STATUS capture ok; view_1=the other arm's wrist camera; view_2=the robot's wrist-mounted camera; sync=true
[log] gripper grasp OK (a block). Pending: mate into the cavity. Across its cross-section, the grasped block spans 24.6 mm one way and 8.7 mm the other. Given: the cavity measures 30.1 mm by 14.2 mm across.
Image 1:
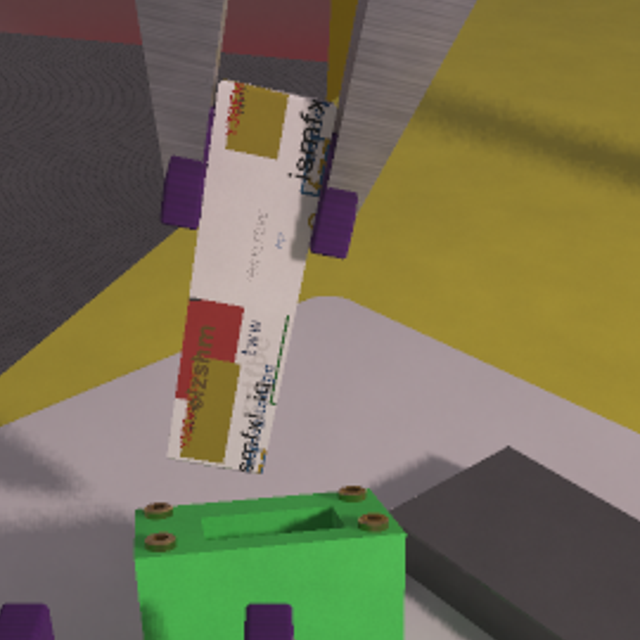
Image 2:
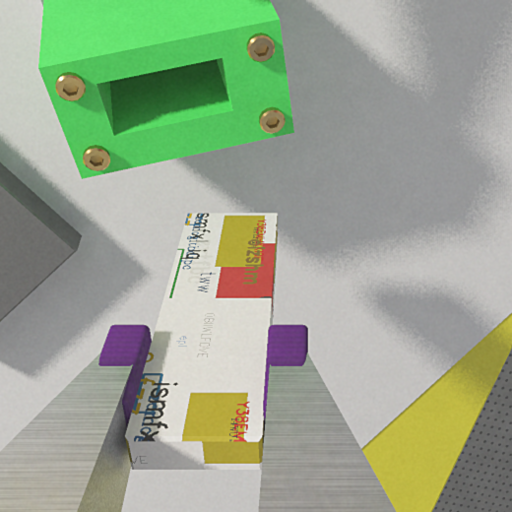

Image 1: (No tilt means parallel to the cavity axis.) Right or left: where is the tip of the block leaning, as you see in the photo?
left
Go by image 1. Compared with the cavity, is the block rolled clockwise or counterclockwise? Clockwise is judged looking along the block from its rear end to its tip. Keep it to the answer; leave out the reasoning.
clockwise
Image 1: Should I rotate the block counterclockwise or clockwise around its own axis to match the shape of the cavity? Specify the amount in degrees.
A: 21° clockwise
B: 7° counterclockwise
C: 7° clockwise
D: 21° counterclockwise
B
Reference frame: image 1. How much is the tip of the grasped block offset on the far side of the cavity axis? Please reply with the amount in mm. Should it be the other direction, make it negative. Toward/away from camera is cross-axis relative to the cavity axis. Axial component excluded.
39
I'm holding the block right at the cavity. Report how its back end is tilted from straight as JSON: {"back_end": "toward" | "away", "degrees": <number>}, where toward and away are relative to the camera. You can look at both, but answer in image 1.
{"back_end": "toward", "degrees": 9}
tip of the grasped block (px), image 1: [215, 461]
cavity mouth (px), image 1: [271, 522]
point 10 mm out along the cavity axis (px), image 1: [269, 478]
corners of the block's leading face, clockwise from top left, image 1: [171, 447], [259, 462], [259, 474], [169, 459]
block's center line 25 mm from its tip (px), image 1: [231, 368]
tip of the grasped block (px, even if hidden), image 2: [233, 226]
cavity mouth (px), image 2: [167, 97]
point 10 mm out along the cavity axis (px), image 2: [171, 117]
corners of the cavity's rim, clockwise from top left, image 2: [96, 83], [222, 57], [232, 110], [114, 136]
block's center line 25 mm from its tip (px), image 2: [225, 275]
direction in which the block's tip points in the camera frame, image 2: [0.00, -0.57, 0.82]
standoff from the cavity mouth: 3 mm
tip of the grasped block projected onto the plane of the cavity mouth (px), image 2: [231, 219]
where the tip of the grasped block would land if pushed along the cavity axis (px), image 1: [216, 473]
